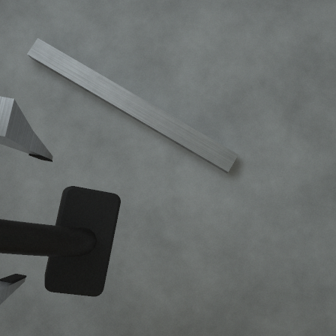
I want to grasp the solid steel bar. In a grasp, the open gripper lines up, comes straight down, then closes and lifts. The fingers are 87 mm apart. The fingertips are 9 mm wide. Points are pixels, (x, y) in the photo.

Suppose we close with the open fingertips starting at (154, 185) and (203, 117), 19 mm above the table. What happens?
The fingers miss it, and close on air.
